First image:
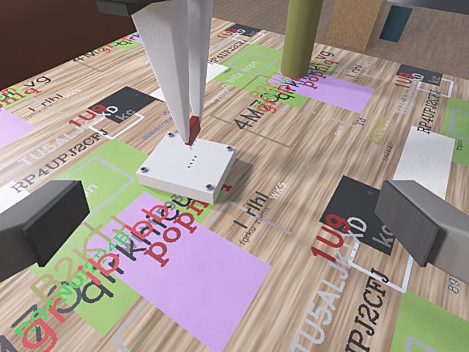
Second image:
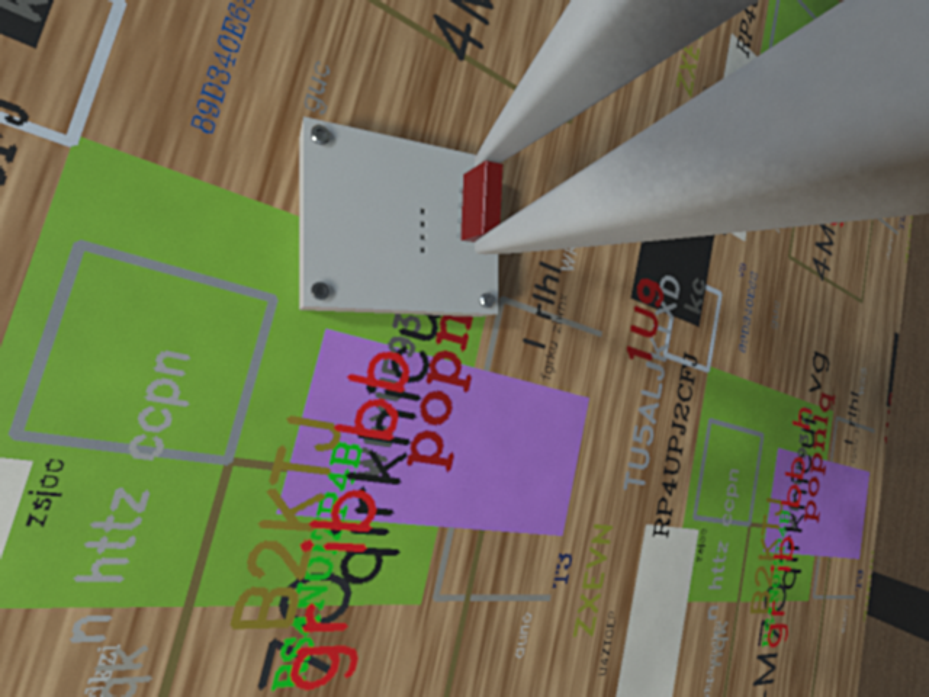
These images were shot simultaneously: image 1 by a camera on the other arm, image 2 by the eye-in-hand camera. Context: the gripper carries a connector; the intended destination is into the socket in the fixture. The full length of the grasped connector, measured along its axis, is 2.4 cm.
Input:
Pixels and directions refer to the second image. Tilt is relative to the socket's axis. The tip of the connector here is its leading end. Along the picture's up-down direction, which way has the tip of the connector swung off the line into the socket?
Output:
Upward
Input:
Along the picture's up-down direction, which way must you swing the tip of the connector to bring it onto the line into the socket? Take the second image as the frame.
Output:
Downward
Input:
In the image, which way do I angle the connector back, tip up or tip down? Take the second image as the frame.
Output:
Tip down
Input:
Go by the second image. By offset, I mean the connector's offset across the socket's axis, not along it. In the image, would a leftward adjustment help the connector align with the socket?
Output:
Yes
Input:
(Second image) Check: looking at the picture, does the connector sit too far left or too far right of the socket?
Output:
Too far right
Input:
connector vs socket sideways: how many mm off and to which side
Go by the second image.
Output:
4.5 mm, right
